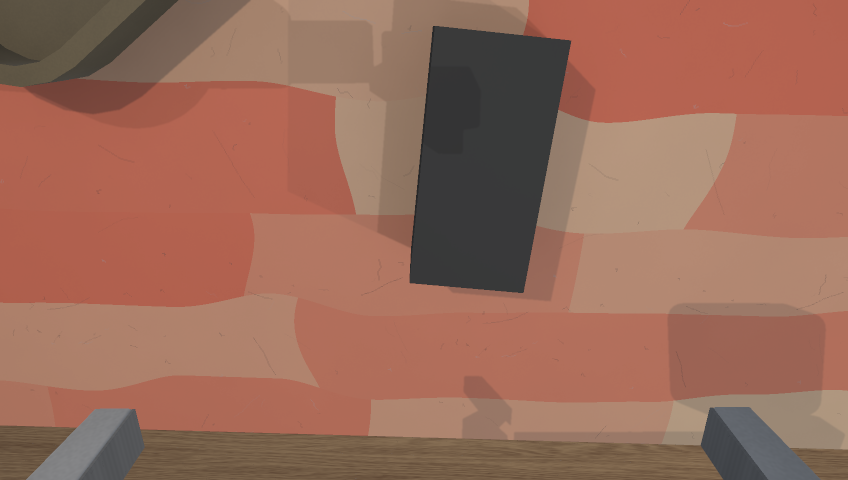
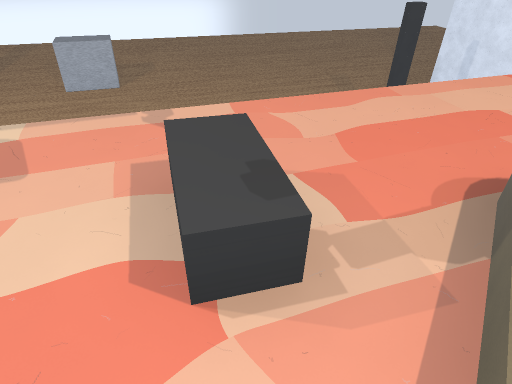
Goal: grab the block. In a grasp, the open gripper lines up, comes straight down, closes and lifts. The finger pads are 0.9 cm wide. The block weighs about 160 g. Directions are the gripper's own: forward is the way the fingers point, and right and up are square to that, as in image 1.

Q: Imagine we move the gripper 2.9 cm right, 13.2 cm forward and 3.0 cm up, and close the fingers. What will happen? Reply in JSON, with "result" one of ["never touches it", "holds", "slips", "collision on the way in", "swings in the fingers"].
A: {"result": "holds"}
